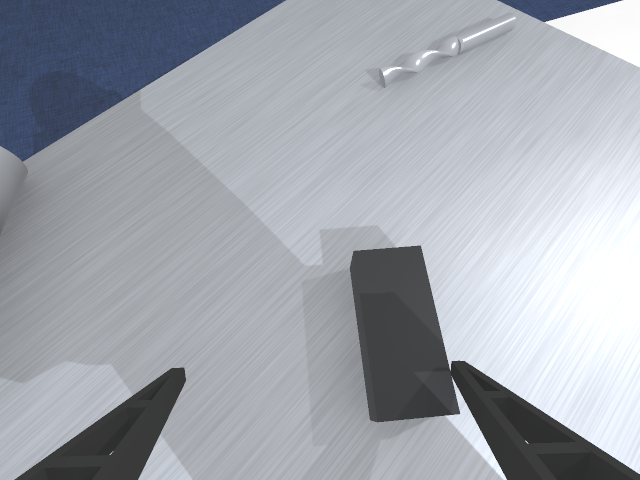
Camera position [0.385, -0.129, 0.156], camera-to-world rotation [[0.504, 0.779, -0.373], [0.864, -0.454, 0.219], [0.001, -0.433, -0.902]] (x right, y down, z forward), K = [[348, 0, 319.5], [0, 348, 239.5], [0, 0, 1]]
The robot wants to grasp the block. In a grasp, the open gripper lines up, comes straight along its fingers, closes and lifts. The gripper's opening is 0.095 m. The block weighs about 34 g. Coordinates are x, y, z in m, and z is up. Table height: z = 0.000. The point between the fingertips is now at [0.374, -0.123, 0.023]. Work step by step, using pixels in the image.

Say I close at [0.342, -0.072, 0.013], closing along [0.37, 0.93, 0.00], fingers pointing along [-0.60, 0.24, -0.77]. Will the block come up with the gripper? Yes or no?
Open fingertips: [274, 260] and [480, 231]
Their height above the table: 0.013 m
Way in: clear.
The fingers overlap it by 0.011 m from their tips.
Width at the pads: 0.029 m
Once gripped, the pads press on it head-on.
Weight: about 34 g
Center of mass: [396, 329]
The pads can hold that.
Answer: Yes
